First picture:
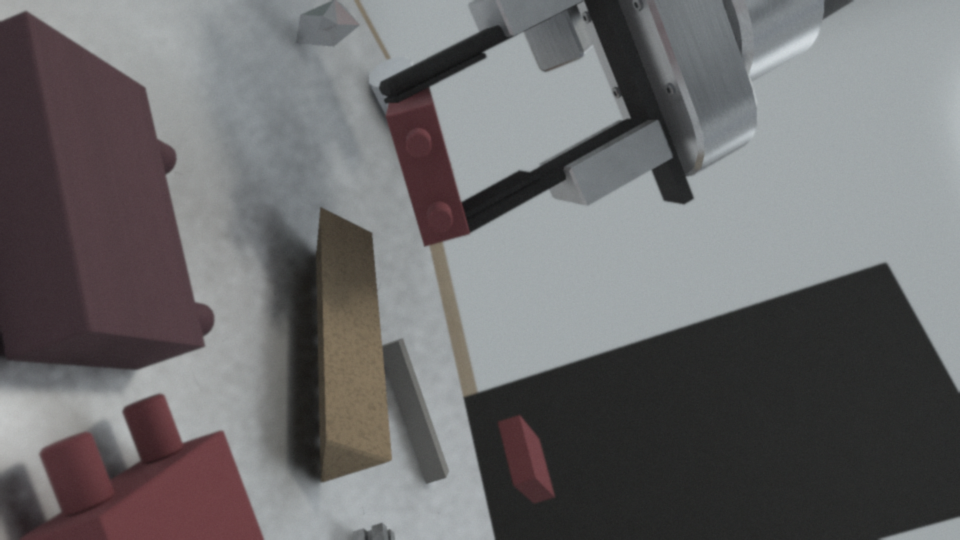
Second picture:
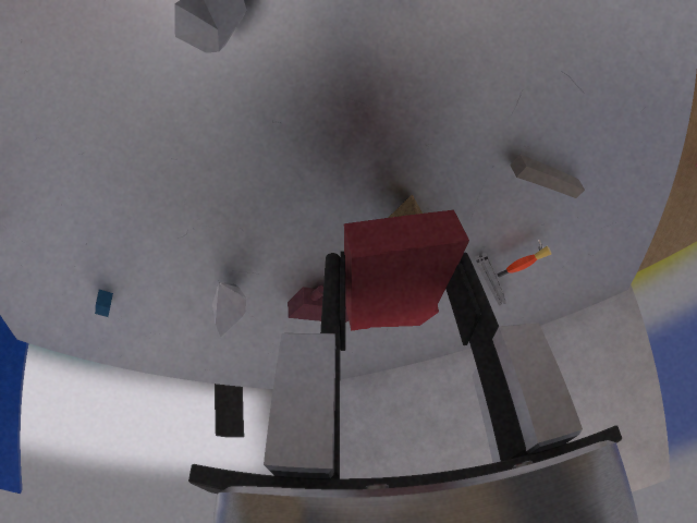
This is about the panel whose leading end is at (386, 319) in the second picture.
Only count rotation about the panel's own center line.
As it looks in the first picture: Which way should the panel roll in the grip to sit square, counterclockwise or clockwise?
counterclockwise
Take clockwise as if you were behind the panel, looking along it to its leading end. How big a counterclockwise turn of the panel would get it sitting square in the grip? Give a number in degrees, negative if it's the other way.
-10
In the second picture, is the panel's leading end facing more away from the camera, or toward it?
away
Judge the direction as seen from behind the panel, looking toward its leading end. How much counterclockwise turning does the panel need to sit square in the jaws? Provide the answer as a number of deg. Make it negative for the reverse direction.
-10
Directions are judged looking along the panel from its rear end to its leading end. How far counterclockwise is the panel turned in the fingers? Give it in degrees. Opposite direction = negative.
10
